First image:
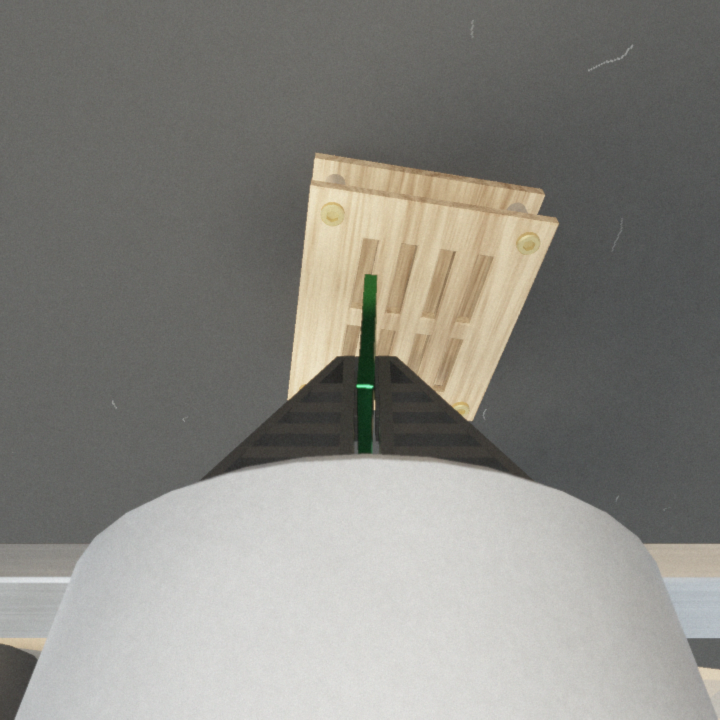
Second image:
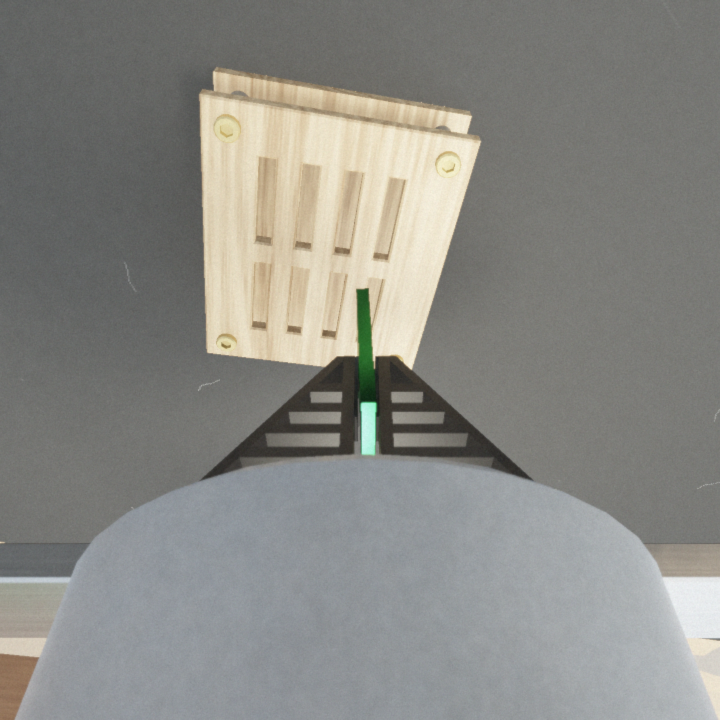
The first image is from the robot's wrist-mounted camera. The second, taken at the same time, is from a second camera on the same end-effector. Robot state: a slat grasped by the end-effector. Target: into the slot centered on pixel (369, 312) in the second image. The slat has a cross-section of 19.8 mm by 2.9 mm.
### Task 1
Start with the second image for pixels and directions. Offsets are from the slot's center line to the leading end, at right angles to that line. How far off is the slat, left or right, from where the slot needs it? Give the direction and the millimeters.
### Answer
1.6 mm left

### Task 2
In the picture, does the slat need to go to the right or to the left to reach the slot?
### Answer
It needs to go to the right.

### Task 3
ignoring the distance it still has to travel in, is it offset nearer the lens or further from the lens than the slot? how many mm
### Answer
nearer the lens, 3.5 mm

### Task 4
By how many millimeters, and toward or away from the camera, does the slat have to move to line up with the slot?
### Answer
3.5 mm away from the camera.

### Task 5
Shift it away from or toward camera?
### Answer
Away

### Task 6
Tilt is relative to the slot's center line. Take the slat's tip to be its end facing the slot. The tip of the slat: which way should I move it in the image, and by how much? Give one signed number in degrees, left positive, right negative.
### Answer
-2°

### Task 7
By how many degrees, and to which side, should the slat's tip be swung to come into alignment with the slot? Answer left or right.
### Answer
2 degrees, right

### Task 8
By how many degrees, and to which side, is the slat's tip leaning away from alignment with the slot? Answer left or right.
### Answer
2 degrees, left

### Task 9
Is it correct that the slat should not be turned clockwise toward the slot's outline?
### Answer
No

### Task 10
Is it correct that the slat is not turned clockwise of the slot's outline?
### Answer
Yes

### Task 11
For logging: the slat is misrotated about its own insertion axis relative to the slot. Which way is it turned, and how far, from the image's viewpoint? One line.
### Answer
counterclockwise 9 degrees
